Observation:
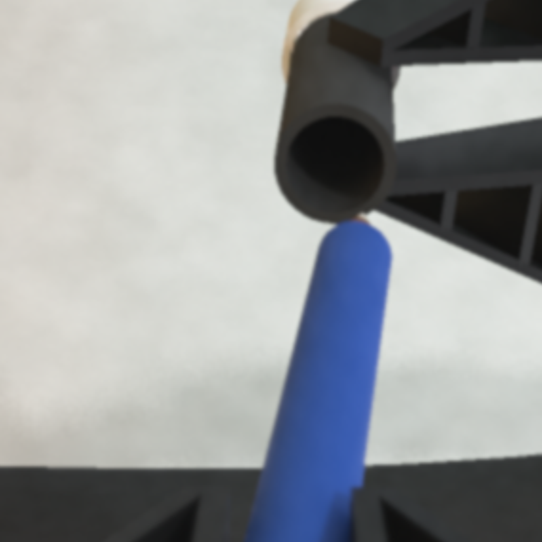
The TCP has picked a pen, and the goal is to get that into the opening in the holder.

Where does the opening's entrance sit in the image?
[335, 165]
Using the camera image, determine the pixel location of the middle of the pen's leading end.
[362, 217]
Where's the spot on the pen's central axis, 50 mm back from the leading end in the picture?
[325, 408]
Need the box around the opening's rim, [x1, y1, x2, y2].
[286, 116, 384, 212]
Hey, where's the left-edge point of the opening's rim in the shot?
[285, 164]
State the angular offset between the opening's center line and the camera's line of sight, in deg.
20°
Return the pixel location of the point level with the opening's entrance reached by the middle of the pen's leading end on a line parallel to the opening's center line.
[362, 190]
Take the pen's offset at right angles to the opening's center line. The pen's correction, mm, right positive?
-3.8 mm
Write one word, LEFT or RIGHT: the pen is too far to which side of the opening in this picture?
RIGHT
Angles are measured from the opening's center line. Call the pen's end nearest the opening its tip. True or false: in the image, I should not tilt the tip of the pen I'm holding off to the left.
False
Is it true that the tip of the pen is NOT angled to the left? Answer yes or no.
yes
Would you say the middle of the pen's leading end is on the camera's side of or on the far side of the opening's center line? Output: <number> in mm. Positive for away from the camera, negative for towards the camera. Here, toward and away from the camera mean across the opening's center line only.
3.4
